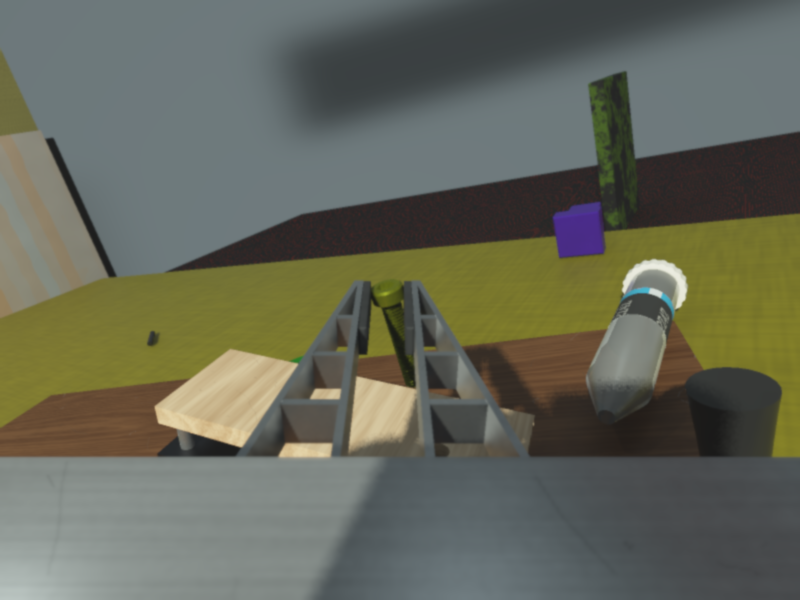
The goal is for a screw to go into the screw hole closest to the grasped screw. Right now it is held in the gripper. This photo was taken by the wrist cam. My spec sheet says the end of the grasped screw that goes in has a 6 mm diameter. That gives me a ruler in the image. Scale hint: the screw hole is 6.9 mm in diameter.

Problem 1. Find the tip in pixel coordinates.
(414, 382)
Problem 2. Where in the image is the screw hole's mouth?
(438, 451)
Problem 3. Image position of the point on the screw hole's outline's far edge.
(438, 443)
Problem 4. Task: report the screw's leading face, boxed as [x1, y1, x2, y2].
[405, 376, 424, 388]
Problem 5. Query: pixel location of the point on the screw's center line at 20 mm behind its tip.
(397, 325)
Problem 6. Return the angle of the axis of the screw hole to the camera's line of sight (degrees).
49
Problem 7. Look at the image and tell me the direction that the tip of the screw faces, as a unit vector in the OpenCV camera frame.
[0.26, 0.87, 0.42]
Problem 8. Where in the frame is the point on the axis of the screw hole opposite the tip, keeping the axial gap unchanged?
(441, 390)
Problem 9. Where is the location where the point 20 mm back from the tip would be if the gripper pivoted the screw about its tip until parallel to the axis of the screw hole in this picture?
(416, 322)
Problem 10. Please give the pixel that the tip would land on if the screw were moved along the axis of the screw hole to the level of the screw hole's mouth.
(413, 441)
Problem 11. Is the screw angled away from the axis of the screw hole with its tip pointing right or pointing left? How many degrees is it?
15° right
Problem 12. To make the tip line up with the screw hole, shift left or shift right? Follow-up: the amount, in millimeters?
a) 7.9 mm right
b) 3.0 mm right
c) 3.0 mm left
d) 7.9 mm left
a
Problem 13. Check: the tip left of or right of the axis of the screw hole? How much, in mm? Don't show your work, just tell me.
7.9 mm left
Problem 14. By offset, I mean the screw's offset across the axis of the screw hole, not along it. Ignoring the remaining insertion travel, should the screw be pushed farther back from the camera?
No.
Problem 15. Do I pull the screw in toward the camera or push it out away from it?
Pull it in toward the camera, 3.8 mm.
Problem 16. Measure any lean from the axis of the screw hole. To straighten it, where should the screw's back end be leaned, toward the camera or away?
It should be leaned away from the camera.
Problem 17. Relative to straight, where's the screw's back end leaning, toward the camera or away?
It's leaning toward the camera.
